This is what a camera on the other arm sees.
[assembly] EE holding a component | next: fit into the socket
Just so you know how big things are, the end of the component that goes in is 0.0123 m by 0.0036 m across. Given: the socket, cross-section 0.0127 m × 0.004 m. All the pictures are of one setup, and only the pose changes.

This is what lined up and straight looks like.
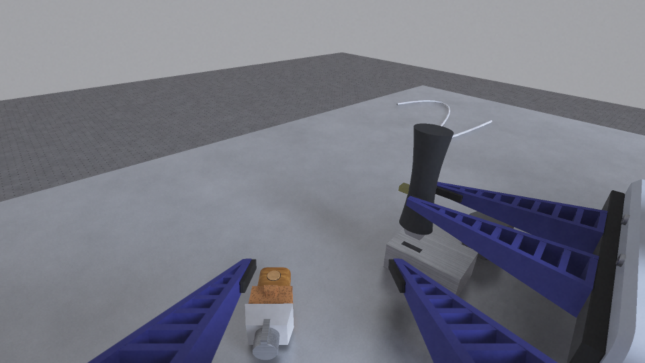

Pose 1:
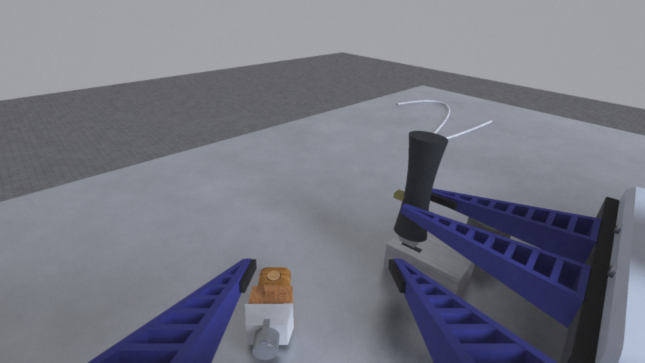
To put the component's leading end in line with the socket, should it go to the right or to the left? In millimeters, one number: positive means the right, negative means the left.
2.4
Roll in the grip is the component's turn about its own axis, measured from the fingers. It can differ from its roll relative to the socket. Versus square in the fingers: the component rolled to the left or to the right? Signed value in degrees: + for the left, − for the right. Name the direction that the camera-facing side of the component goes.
0
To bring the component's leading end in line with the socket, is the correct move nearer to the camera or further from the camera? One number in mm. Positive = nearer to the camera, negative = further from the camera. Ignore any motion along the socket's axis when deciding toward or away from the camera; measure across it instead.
-3.2
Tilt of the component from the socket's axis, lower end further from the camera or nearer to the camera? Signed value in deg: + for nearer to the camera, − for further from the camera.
2
